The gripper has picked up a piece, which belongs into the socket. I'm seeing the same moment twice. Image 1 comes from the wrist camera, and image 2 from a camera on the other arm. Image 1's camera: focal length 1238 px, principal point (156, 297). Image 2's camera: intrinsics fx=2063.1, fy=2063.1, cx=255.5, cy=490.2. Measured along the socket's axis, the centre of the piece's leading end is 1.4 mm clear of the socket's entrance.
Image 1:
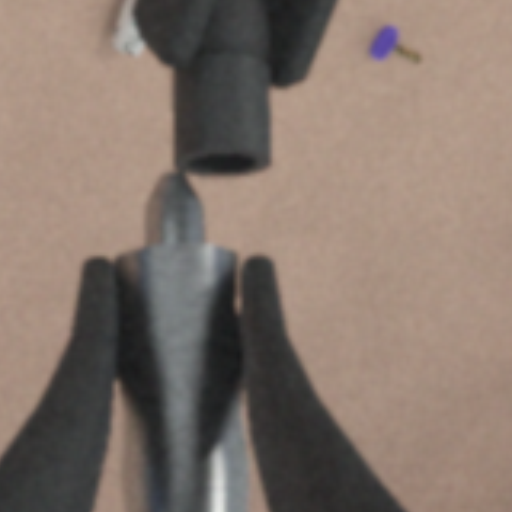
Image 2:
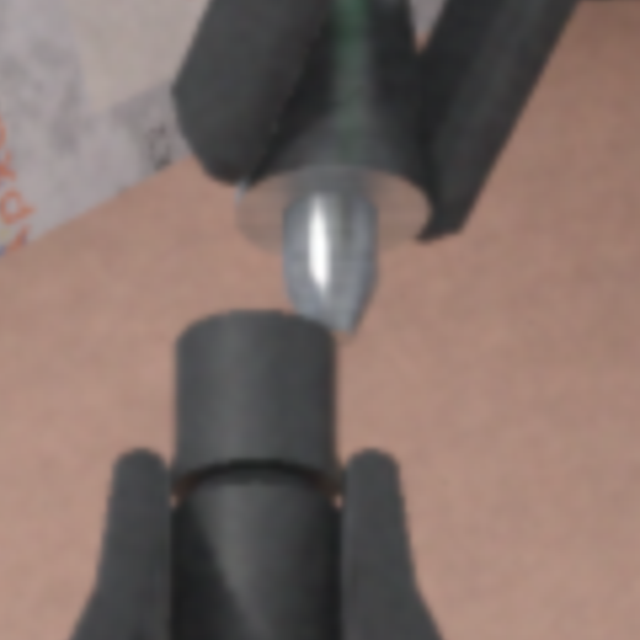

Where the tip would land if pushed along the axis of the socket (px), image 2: (334, 359)
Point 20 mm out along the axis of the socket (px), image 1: (225, 358)
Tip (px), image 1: (172, 175)
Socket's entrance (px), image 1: (222, 164)
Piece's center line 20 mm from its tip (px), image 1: (180, 370)
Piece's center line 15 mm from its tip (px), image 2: (328, 133)
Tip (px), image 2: (334, 340)
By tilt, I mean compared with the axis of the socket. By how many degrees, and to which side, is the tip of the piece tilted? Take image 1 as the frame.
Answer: 1.7° to the left
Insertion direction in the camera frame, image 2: [0.00, 0.92, -0.40]
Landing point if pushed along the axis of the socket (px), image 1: (172, 161)
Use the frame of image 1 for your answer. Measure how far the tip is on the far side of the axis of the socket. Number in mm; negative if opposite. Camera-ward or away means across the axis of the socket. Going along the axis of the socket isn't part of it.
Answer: -1.1
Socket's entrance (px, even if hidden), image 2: (255, 348)
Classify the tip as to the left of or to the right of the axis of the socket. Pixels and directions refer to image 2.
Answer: Right
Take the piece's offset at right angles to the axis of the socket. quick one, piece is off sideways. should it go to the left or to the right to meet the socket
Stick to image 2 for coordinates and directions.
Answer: to the left
